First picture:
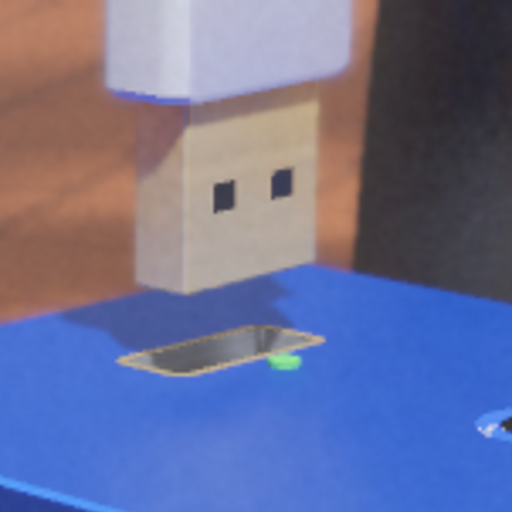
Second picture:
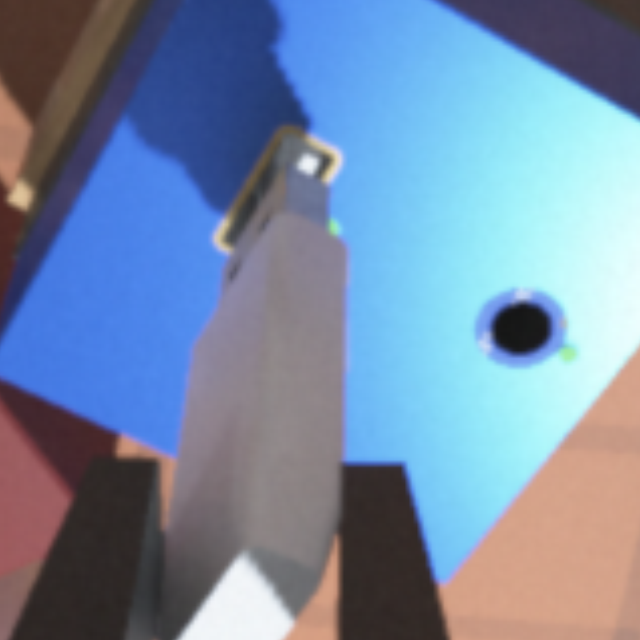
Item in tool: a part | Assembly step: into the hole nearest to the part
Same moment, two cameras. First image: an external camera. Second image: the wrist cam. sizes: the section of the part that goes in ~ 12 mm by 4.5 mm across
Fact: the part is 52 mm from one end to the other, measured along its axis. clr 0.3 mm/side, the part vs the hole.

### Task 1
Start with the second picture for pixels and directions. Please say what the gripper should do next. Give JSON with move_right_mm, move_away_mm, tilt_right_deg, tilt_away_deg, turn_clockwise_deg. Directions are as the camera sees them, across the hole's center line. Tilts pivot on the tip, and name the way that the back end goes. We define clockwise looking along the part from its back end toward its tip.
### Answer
{"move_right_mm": -0.1, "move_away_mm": 0.1, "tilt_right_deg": 0, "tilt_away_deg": -1, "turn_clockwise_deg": 0}

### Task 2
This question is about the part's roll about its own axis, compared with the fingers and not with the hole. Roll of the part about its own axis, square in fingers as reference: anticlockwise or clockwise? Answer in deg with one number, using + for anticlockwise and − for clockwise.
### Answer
-29

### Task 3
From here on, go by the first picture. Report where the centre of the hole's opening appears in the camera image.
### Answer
(221, 350)

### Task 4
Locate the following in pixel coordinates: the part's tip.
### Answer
(225, 275)

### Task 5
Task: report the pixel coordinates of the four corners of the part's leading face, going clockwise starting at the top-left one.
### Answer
(132, 285), (263, 253), (316, 264), (185, 297)

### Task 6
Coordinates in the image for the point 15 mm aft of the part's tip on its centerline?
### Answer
(228, 34)

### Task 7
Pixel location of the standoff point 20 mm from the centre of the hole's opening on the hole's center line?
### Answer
(228, 31)

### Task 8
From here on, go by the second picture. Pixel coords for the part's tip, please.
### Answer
(276, 226)

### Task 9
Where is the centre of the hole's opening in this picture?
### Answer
(276, 200)

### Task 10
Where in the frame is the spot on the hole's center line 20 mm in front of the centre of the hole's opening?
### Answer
(267, 318)

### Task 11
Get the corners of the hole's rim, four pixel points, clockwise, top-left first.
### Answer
(286, 130), (336, 157), (267, 266), (219, 241)

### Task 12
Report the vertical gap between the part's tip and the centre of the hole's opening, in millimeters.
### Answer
4.9 mm

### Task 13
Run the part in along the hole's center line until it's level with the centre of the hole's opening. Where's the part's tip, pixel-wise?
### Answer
(278, 199)

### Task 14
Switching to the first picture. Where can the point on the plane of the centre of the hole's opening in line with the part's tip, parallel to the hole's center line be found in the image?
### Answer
(223, 350)
